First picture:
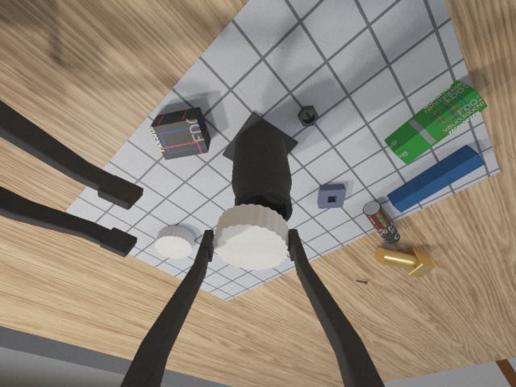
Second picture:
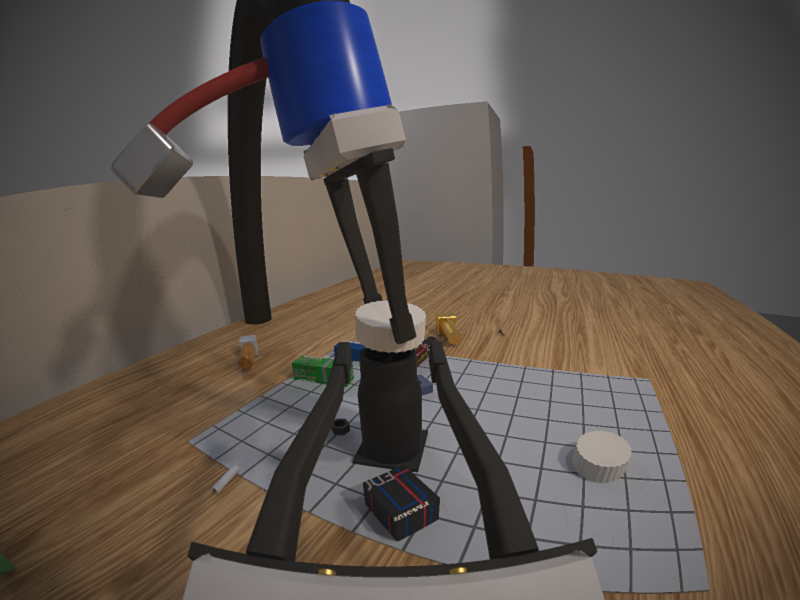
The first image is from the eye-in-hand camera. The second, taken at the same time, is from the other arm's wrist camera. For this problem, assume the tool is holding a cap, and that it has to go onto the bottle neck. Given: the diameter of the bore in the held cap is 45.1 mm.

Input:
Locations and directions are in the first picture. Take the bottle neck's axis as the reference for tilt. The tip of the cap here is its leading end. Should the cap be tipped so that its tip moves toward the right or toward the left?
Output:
Its tip should move toward the left.
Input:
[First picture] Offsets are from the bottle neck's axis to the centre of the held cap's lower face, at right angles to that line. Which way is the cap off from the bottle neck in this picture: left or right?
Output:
left
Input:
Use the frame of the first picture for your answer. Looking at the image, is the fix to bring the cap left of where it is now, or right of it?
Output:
The fix is to bring it right.
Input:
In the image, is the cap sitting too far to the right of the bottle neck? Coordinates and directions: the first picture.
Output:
No
